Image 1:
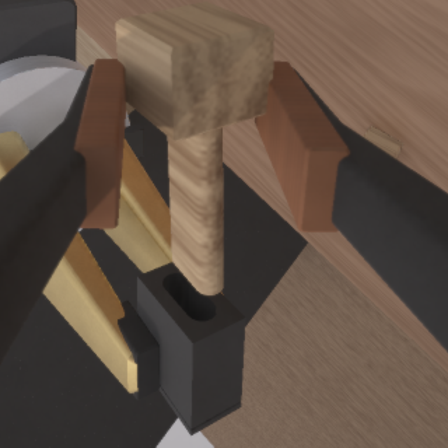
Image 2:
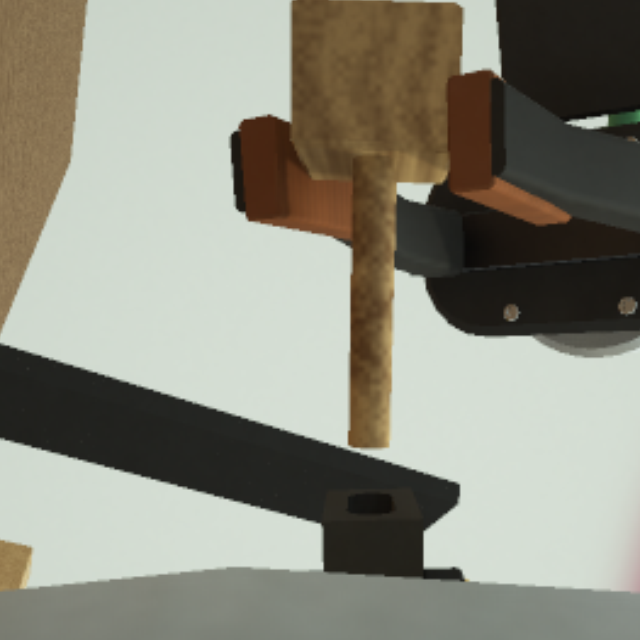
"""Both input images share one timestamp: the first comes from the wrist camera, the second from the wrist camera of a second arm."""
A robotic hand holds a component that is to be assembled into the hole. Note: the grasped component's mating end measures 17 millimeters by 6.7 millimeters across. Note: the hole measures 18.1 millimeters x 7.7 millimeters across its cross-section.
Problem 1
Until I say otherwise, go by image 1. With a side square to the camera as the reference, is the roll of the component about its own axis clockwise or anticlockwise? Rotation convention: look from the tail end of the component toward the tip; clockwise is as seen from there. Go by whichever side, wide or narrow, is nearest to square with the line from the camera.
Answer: anticlockwise
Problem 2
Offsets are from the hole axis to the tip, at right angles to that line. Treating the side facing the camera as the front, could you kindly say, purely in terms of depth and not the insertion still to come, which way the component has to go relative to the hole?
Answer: Toward the back
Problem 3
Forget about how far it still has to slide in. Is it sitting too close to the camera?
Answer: Yes
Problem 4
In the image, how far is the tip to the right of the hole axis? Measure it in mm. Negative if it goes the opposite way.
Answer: 1.9
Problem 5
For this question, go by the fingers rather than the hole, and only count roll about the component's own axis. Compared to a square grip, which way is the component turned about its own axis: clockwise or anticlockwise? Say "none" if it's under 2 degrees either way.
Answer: anticlockwise
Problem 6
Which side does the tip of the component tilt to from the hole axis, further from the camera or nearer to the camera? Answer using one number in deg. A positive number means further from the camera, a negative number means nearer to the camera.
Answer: 1
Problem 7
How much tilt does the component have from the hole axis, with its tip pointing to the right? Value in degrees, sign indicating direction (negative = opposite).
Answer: 2
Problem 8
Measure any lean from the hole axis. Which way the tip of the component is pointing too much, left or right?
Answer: It points too much to the right.
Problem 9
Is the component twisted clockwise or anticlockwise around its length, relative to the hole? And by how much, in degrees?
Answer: clockwise, 2 degrees
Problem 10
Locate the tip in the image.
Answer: (196, 271)
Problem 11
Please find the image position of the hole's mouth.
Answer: (188, 295)
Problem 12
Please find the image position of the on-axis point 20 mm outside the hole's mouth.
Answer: (189, 227)
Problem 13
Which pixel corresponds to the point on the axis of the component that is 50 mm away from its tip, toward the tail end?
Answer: (192, 79)
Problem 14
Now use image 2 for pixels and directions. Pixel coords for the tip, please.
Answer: (369, 442)
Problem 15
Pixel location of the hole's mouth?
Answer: (370, 503)
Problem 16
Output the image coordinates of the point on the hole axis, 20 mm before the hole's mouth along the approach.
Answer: (368, 381)
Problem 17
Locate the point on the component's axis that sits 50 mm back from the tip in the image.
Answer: (376, 122)
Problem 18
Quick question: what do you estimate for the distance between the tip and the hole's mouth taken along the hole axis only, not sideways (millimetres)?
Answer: 9.8 mm
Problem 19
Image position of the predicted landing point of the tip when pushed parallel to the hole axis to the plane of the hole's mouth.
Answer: (371, 499)
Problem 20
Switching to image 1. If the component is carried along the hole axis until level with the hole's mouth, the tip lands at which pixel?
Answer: (196, 304)
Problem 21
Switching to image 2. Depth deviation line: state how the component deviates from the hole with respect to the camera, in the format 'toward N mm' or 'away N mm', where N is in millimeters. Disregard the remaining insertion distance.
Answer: away 3.3 mm
